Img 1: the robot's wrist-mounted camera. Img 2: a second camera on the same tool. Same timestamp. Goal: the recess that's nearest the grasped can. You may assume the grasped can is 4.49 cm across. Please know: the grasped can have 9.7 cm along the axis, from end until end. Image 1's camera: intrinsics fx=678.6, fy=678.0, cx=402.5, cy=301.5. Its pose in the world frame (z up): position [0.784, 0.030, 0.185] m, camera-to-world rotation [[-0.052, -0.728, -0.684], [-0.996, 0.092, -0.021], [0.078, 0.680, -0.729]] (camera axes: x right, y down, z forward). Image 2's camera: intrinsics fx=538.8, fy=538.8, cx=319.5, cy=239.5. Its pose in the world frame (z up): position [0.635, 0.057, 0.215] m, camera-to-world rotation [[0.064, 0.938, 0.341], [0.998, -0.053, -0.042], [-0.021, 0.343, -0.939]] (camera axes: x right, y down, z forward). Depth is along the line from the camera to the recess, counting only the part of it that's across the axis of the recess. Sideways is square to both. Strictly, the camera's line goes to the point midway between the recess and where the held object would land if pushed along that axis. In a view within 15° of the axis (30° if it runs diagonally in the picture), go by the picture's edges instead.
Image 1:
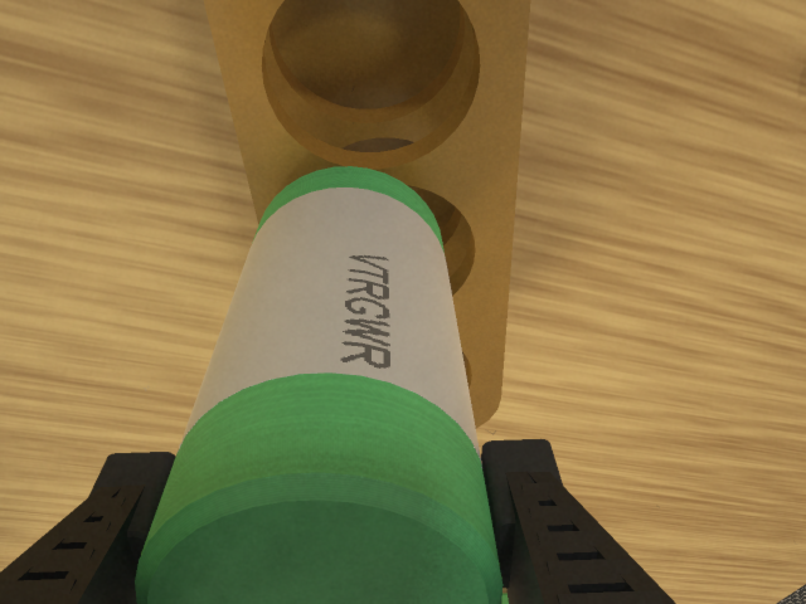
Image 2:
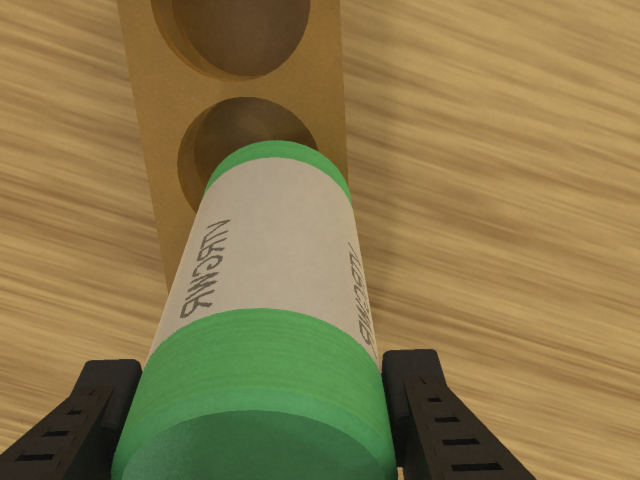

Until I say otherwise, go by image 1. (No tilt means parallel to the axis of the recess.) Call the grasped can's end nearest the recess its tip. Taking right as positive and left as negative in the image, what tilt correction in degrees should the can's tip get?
-2°

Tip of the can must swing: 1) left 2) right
1

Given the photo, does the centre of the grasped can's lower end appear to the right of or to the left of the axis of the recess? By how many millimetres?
Left, 9.4 mm

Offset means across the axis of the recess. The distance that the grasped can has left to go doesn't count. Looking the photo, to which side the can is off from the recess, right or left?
Left

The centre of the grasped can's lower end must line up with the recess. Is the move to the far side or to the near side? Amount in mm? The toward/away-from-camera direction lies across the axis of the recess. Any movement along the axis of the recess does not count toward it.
Far side, 9.6 mm

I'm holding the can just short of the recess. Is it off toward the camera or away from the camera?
It's off toward the camera.

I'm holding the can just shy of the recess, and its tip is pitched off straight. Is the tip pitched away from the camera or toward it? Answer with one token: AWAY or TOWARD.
AWAY

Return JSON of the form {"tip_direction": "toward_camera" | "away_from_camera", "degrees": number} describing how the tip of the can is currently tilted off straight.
{"tip_direction": "away_from_camera", "degrees": 12}
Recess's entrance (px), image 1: (388, 258)
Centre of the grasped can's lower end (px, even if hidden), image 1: (350, 251)
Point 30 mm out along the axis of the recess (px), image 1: (396, 341)
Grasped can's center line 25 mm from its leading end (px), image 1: (345, 306)
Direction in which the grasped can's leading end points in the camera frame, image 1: [-0.03, -0.52, 0.85]
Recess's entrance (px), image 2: (249, 171)
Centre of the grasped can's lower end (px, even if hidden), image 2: (278, 207)
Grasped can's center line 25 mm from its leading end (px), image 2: (275, 250)
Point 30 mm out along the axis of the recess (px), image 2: (233, 196)
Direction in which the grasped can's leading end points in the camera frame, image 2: [-0.03, -0.52, 0.85]
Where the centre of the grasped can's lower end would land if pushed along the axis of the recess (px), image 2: (280, 199)
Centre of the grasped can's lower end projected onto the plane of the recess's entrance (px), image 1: (349, 231)
